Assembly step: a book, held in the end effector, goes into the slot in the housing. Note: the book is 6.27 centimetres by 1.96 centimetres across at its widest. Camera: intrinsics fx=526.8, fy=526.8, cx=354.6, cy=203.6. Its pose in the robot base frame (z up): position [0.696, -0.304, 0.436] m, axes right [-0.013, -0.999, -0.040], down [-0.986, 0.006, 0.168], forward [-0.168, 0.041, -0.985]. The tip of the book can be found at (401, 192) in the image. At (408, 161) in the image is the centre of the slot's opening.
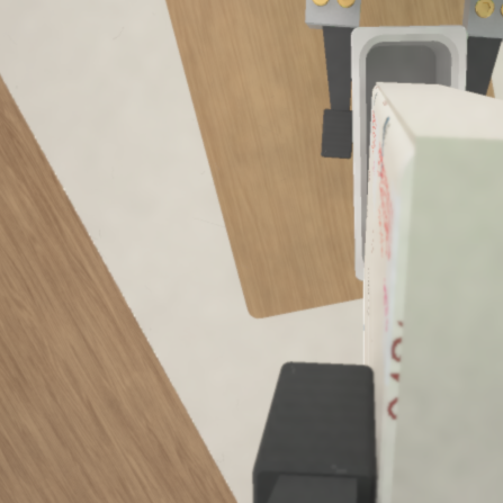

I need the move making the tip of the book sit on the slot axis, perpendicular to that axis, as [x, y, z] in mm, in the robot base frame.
[9.0, -2.1, 0.7]
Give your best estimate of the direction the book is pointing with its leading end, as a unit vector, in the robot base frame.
[0.09, 0.02, -1.00]
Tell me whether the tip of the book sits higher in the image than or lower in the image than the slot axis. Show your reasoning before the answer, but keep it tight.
Leading end at (401, 192), slot at (408, 161)
Gap along the axis ≈ 1.1 mm
Pushed straight in, it lands at (400, 191)
Its miss has a component of 30.4 px toward the bottom of the picture
Scale that way ≈ 3.34 px/mm
Offset = 30.4 / 3.34 = 9.1 mm
Answer: Lower
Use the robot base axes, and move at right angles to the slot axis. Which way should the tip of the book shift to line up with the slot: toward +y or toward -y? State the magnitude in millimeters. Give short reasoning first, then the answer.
Move to the right ≈ 1.9 mm, along [-0.01, -1.00, -0.02]
Move toward the bottom of the picture ≈ -9.1 mm, along [-1.00, 0.02, -0.09]
y: 1.9 × -1.0 + -9.1 × 0.02 = -2.1 mm
Answer: 2.1 mm -y
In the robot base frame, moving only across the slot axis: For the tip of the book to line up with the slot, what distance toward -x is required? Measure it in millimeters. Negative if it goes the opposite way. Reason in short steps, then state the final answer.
Move to the right ≈ 1.9 mm, along [-0.01, -1.00, -0.02]
Move toward the bottom of the picture ≈ -9.1 mm, along [-1.00, 0.02, -0.09]
x: 1.9 × -0.01 + -9.1 × -1.0 = 9.1 mm
Answer: -9.1
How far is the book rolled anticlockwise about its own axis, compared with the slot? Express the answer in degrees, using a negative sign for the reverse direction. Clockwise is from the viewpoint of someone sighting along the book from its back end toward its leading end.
-3
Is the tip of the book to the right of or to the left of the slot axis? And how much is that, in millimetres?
1.9 mm left
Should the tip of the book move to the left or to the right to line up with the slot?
Right
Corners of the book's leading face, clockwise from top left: (372, 82), (443, 84), (426, 292), (363, 289)
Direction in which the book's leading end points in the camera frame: [0.02, -0.25, 0.97]
